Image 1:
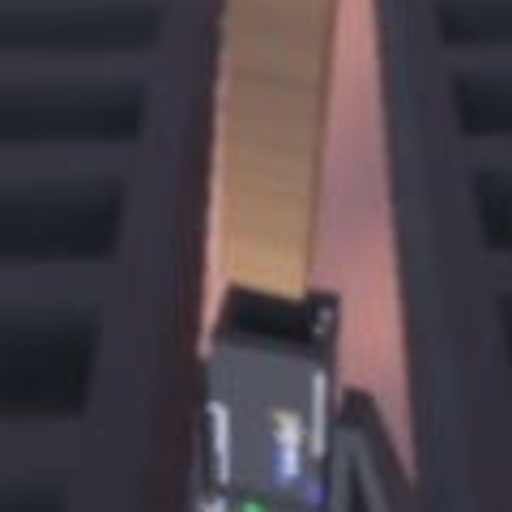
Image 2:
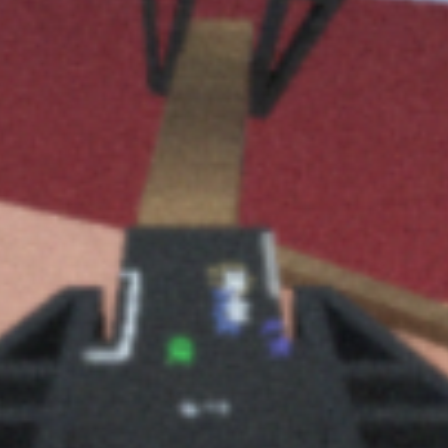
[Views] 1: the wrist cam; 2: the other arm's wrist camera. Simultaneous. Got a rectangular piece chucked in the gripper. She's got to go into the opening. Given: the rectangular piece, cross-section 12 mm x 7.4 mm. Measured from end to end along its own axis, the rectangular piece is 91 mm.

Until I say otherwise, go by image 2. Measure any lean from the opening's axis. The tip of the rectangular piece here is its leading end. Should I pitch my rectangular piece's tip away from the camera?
No.
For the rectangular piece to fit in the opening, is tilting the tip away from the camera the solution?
No
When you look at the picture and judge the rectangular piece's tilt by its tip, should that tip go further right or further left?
The tip should go further right.
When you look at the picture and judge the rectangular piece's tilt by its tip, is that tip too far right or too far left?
The tip is too far left.
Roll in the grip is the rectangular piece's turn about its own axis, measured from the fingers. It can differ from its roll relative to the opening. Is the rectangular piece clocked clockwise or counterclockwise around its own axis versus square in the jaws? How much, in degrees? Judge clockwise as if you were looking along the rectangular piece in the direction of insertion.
Clockwise, 15°
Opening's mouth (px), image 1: (275, 316)
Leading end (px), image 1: (266, 266)
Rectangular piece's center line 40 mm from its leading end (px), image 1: (280, 54)
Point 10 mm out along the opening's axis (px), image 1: (276, 266)
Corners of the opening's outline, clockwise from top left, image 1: (241, 286), (324, 302), (312, 347), (226, 330)
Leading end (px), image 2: (185, 251)
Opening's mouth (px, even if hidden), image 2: (198, 274)
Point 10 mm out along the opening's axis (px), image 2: (198, 242)
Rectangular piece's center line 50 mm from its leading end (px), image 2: (207, 114)
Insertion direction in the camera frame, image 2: [0.00, 0.43, -0.90]
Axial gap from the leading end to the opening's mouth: 8.9 mm
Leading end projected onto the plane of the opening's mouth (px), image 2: (184, 279)
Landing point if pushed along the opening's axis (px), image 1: (266, 310)
